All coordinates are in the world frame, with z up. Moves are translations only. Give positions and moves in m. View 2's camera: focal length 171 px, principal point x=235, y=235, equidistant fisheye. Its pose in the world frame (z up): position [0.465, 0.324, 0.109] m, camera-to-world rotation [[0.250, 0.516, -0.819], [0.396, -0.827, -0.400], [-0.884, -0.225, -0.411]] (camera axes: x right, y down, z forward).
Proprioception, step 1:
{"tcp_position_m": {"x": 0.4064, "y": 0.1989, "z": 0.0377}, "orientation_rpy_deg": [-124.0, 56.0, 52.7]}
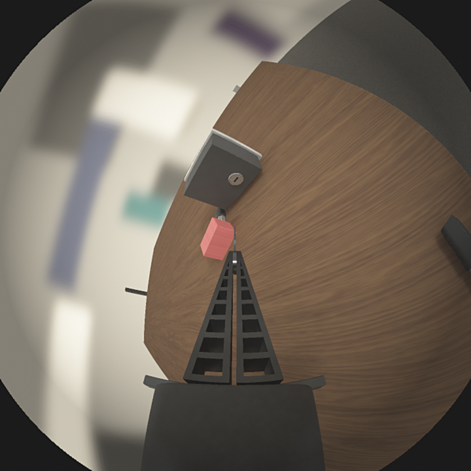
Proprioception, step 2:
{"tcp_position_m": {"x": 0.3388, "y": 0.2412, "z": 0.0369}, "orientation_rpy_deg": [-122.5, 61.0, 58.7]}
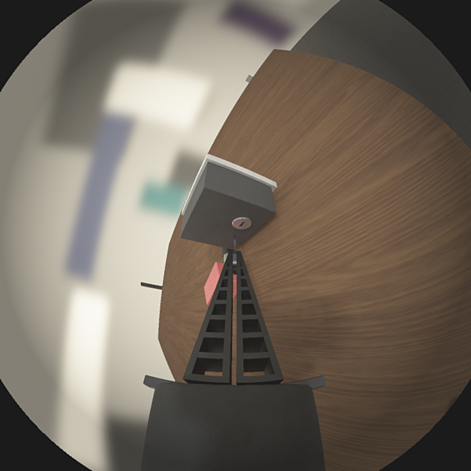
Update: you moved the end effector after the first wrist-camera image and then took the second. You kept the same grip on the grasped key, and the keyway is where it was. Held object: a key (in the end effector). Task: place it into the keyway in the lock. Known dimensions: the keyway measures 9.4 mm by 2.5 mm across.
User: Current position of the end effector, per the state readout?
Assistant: {"x": 0.3388, "y": 0.2412, "z": 0.0369}
